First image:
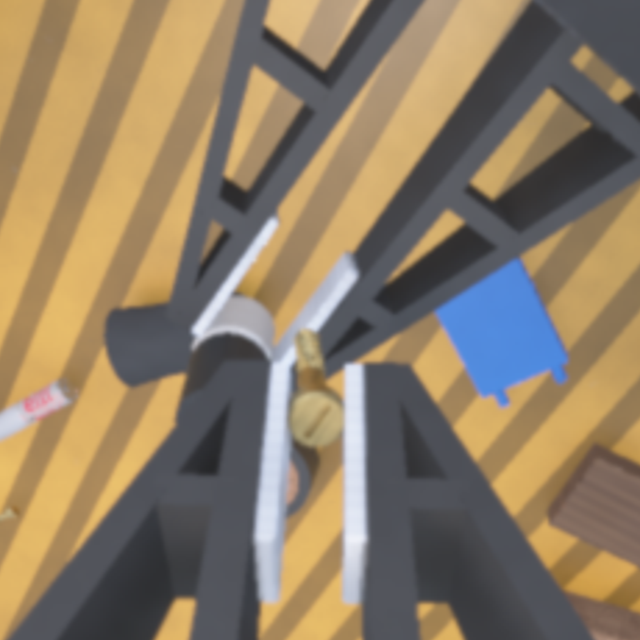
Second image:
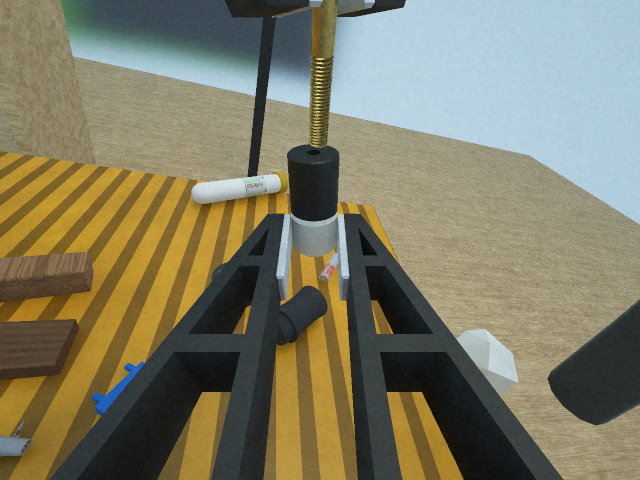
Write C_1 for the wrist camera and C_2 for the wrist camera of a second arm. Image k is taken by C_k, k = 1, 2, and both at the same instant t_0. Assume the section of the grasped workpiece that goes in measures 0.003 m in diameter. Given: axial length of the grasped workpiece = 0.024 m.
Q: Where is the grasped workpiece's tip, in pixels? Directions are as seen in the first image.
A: (306, 339)
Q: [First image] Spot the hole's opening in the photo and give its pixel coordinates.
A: (218, 425)
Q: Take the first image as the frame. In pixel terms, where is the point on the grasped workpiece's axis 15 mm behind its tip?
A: (312, 386)
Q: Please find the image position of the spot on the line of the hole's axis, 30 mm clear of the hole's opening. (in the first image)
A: (188, 579)
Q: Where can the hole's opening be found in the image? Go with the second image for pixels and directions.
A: (313, 152)
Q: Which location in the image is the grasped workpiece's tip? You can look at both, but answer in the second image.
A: (317, 143)
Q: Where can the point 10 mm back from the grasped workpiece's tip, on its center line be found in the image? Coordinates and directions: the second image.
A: (321, 75)
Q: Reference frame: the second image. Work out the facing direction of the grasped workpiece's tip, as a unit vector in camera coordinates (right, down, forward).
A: [-0.05, 0.66, 0.75]
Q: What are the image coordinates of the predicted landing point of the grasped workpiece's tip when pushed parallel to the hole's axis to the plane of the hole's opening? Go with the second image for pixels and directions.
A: (318, 202)
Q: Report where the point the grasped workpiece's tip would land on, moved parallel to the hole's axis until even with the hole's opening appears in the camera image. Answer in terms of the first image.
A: (309, 296)
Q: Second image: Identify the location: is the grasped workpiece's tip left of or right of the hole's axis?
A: right
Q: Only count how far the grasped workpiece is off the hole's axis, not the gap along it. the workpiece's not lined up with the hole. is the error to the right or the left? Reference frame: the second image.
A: to the right
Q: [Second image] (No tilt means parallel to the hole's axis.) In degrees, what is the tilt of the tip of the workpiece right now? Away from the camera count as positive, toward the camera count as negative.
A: +12°
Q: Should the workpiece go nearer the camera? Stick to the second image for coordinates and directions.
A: No
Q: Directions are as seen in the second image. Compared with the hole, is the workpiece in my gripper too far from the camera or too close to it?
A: It's too close to the camera.
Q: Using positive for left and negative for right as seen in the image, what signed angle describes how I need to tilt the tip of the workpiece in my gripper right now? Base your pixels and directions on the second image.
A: -3°
